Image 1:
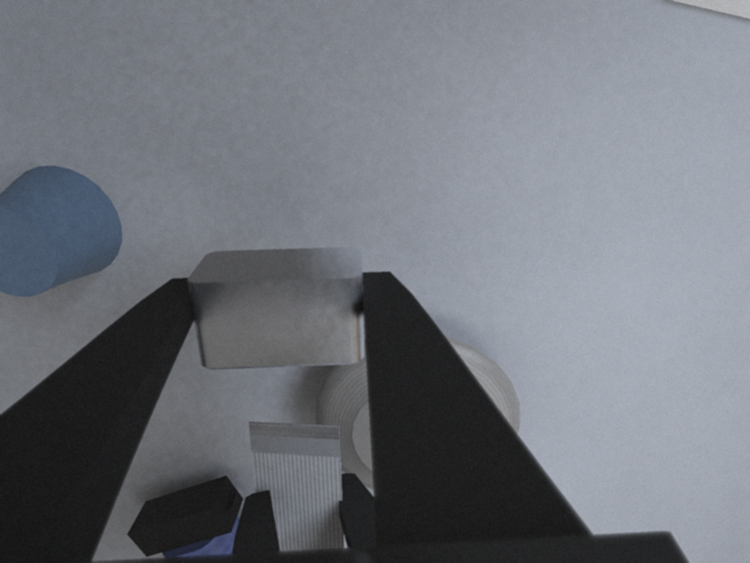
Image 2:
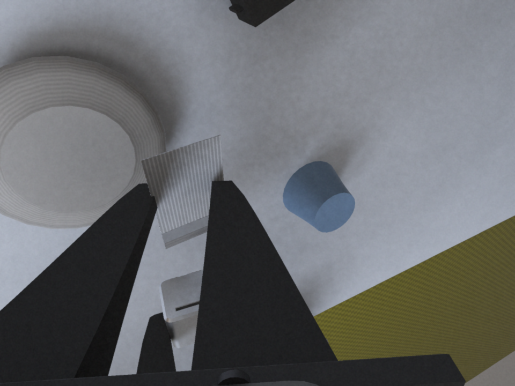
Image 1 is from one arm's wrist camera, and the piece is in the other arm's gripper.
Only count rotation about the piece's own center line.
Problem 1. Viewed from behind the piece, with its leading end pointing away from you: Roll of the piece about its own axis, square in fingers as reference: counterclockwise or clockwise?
Counterclockwise

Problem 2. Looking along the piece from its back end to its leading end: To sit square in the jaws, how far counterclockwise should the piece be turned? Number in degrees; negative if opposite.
-26
